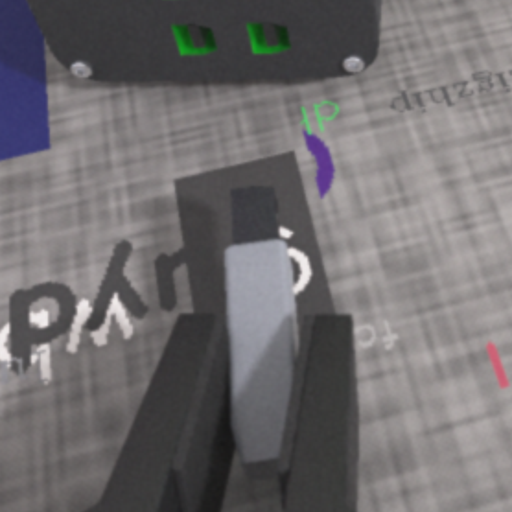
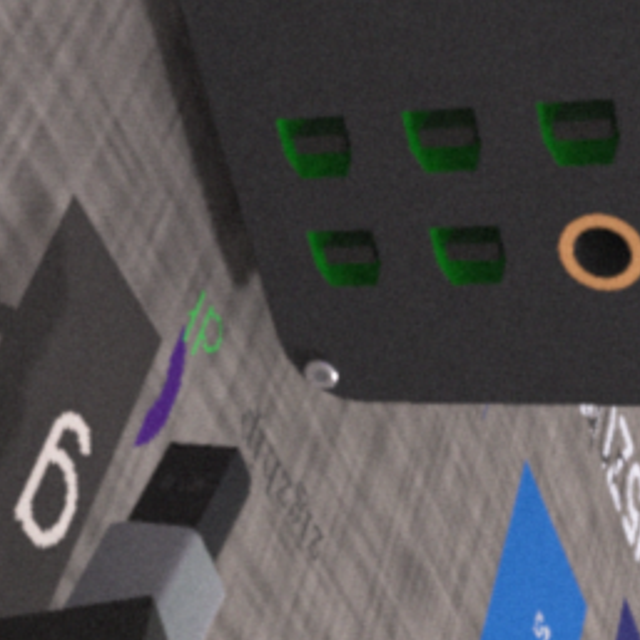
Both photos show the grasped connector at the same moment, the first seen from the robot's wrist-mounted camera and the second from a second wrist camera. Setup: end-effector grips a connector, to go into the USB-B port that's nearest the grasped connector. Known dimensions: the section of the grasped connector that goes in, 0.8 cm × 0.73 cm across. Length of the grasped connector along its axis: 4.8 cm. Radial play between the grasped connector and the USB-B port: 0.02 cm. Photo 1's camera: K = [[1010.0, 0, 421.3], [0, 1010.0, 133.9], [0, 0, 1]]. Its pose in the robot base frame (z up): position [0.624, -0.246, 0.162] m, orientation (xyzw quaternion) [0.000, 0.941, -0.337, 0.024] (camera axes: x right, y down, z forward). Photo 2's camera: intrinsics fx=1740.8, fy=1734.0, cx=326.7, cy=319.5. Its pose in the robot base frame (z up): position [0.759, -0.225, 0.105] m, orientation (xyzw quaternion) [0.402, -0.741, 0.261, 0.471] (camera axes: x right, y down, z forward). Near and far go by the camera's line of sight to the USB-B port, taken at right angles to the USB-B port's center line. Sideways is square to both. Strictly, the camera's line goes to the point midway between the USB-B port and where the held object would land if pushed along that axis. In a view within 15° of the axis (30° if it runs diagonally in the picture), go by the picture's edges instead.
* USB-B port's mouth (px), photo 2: [346, 258]
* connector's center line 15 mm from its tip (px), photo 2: [156, 579]
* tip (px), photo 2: [216, 467]
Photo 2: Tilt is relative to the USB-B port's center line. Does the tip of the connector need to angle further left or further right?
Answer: Further right
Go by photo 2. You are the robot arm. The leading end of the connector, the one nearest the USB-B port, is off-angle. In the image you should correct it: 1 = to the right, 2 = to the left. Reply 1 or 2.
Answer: 1
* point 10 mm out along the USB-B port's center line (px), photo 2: [317, 303]
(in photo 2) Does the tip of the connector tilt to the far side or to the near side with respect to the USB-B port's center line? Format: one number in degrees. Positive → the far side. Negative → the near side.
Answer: -9
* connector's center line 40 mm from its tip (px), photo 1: [268, 416]
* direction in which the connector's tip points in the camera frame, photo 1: [-0.15, -0.78, 0.60]
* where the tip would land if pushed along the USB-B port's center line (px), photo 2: [345, 271]
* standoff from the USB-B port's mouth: 38.8 mm
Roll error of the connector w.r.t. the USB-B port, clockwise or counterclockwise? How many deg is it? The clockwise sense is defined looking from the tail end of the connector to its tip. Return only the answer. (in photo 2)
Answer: clockwise, 1°
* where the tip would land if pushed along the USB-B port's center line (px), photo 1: [278, 40]
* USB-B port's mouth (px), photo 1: [269, 38]
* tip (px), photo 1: [255, 198]
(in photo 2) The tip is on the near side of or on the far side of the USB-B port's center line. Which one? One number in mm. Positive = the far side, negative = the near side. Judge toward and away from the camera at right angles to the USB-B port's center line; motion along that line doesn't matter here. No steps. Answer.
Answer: +1.7
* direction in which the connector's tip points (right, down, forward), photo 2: [0.34, -0.67, 0.66]
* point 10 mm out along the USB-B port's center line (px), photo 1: [263, 75]
